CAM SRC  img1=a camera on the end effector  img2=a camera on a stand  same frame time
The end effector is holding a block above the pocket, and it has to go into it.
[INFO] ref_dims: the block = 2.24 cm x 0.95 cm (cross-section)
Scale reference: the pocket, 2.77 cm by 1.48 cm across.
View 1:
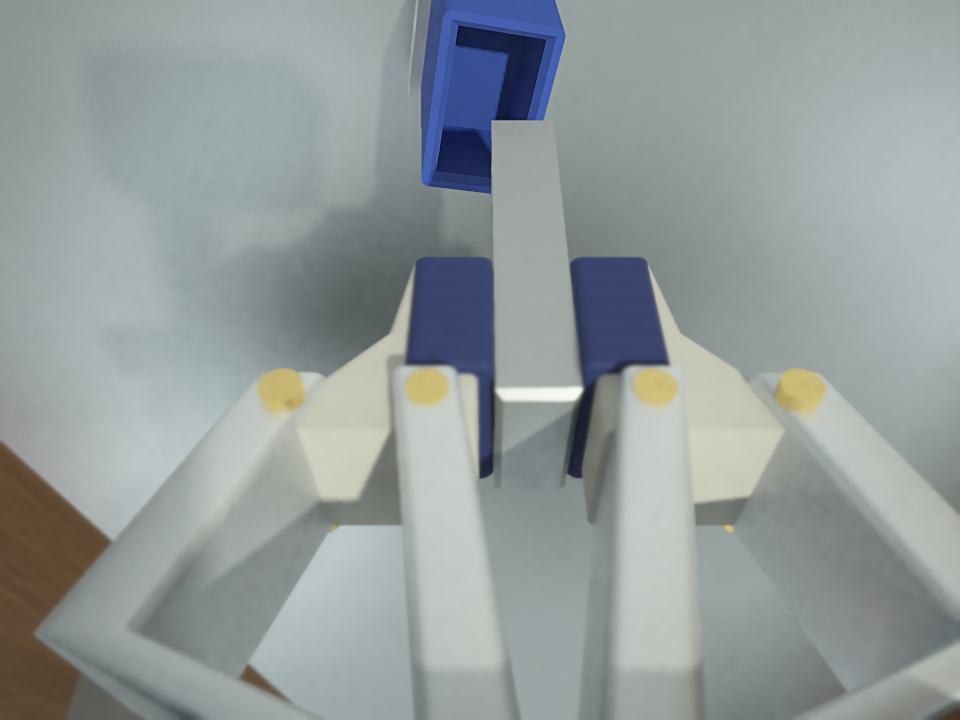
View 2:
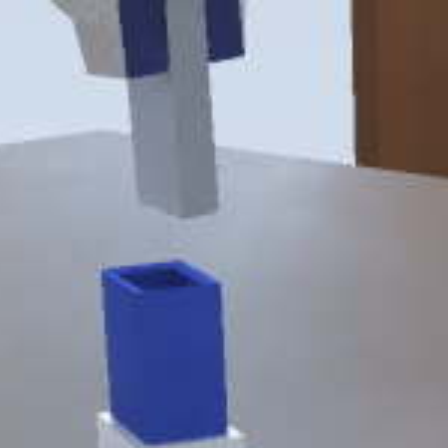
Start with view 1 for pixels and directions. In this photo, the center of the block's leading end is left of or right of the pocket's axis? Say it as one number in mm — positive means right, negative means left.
3.9

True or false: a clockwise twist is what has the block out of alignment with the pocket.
False

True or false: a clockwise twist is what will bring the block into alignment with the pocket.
True

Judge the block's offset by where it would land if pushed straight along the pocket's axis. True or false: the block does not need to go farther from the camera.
True

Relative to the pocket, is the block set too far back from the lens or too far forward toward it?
Too far back from the lens, 3.5 mm.

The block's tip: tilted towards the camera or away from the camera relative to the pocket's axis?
towards

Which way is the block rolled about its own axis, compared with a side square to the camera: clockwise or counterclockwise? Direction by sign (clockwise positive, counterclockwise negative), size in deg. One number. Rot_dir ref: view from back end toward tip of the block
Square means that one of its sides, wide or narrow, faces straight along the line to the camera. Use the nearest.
4.5

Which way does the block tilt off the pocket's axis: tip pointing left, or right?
right

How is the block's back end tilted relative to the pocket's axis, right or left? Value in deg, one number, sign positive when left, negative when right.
3.7
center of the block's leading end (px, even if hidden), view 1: (519, 176)
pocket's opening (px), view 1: (488, 113)
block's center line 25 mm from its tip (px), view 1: (525, 285)
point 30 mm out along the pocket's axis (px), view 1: (500, 218)
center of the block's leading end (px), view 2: (178, 208)
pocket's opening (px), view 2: (159, 275)
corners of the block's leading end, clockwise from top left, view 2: (142, 204), (172, 198), (214, 213), (184, 219)
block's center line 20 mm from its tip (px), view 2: (171, 120)
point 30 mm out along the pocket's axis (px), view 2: (152, 144)
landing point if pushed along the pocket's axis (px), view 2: (181, 274)
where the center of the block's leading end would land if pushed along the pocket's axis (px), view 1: (511, 127)

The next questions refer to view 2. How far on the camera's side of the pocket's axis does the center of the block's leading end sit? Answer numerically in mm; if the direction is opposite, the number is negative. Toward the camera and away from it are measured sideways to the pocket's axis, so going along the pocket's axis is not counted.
0.6

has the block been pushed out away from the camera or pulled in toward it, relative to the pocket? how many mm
pulled in toward the camera, 0.6 mm

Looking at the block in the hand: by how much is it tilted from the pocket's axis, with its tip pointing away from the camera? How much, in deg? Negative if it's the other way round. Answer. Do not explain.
4.3

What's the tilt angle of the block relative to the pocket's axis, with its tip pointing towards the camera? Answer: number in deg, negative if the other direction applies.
-4.3
